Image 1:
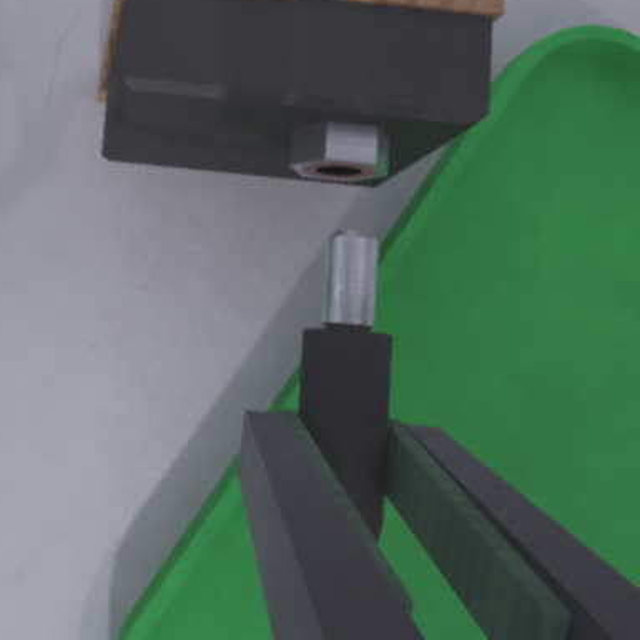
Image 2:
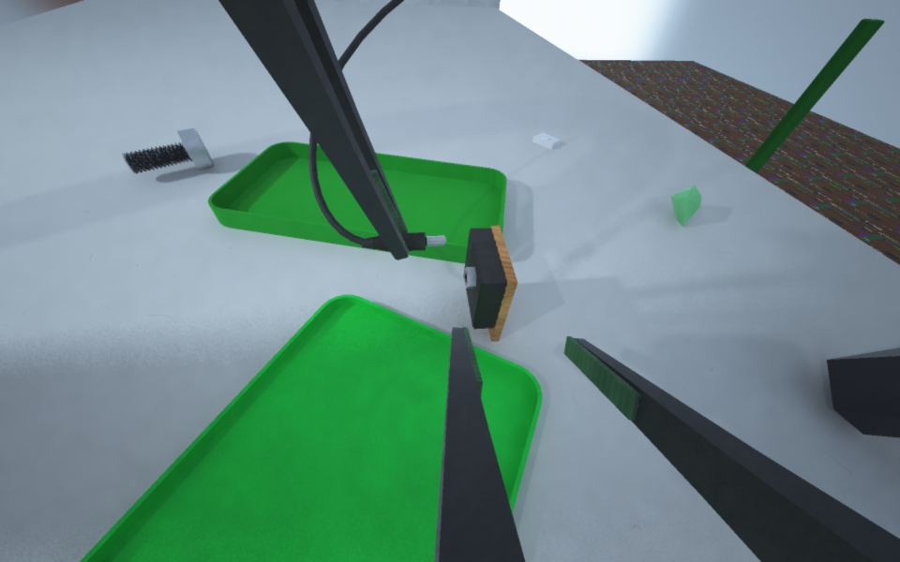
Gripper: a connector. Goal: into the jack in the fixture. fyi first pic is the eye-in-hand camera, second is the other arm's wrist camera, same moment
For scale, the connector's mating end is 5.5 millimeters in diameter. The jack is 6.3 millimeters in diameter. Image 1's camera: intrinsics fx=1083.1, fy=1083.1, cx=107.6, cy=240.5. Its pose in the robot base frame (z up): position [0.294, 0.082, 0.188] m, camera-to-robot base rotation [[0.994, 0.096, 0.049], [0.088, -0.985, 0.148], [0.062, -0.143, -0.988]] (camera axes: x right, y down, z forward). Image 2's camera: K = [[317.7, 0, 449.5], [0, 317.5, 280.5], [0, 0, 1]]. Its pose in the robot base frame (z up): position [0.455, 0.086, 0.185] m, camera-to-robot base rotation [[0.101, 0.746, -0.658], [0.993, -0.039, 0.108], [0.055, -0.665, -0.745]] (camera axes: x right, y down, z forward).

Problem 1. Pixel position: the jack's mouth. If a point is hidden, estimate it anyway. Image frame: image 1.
[338, 170]
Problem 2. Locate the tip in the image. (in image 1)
[353, 232]
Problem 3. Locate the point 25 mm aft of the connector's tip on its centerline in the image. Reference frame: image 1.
[340, 464]
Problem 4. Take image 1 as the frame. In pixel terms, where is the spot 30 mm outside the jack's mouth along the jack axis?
[325, 394]
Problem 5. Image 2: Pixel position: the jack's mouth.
[466, 277]
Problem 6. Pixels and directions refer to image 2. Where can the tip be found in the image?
[445, 240]
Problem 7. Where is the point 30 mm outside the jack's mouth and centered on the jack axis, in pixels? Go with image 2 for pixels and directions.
[415, 279]
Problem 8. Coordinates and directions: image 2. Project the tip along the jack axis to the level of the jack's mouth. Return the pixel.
[469, 240]
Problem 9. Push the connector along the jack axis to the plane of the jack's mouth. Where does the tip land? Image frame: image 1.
[359, 119]
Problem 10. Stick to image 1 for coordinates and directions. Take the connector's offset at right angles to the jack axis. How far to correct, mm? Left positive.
2.2 mm
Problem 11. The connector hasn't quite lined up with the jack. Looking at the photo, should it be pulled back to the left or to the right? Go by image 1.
It should be pulled back to the left.
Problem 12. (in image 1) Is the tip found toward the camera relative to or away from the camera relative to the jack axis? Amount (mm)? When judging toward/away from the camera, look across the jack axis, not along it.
toward, 25.7 mm
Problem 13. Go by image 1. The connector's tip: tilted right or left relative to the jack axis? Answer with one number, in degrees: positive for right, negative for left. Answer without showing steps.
0
